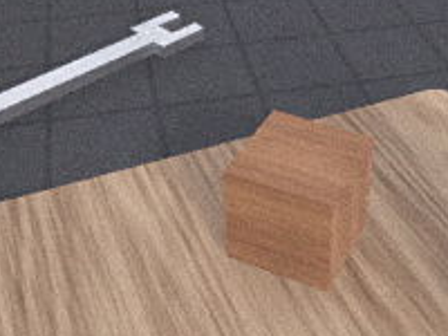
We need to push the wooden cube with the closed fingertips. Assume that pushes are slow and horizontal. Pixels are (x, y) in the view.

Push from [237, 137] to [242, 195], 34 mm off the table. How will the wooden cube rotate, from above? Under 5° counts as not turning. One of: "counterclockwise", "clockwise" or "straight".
counterclockwise
